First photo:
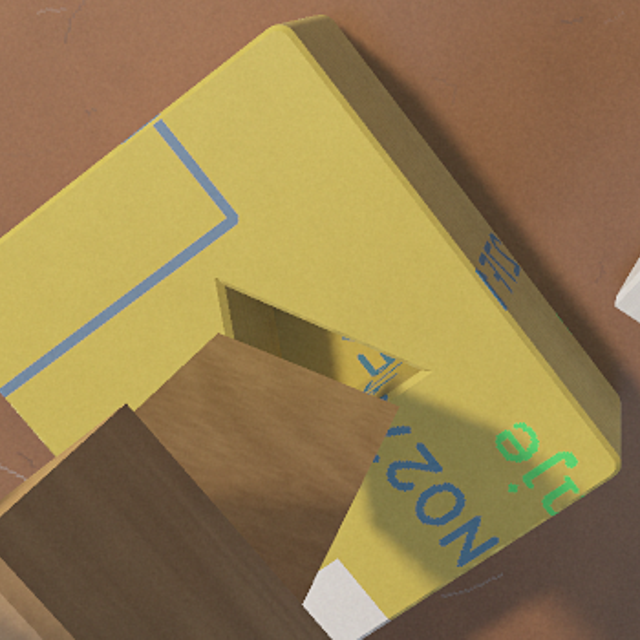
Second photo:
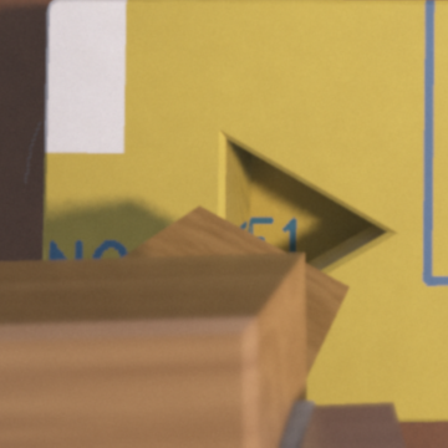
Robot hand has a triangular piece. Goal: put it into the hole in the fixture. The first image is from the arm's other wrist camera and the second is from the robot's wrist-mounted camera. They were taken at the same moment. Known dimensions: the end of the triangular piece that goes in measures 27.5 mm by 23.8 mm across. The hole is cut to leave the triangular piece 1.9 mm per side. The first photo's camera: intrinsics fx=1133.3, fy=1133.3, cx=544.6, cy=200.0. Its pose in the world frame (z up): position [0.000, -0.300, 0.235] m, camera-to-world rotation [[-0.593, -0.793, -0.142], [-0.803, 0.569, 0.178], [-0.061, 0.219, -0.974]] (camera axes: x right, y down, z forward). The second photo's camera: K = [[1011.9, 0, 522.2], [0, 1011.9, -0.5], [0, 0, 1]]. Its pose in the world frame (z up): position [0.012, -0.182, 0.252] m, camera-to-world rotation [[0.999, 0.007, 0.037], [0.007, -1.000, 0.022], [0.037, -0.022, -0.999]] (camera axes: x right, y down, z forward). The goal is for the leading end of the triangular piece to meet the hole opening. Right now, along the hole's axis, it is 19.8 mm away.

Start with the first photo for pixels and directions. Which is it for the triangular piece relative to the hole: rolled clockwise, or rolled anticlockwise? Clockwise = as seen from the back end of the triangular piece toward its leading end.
Anticlockwise
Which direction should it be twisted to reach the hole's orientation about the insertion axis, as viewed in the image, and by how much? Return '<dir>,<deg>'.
clockwise,1.5
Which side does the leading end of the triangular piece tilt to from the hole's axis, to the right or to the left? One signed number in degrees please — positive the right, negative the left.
0.3
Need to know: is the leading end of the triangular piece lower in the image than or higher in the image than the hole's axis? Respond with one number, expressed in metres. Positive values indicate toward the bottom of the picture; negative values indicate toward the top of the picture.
-0.0027
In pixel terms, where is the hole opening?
(300, 382)
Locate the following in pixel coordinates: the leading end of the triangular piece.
(290, 418)
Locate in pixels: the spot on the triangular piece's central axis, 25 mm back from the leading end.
(231, 500)
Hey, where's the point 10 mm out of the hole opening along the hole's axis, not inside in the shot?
(282, 407)
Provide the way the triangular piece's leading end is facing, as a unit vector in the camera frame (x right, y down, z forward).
[0.07, -0.21, 0.98]
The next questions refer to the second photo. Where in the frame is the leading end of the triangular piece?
(250, 290)
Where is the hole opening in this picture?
(278, 233)
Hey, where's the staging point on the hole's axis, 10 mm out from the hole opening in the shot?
(266, 245)
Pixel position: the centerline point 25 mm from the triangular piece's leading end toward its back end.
(209, 338)
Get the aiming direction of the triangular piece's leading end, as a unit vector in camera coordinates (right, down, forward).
[-0.05, 0.02, 1.00]
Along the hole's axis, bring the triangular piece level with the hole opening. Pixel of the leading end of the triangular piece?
(275, 261)
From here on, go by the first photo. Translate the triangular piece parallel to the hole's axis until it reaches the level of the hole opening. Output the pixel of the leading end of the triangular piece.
(325, 367)
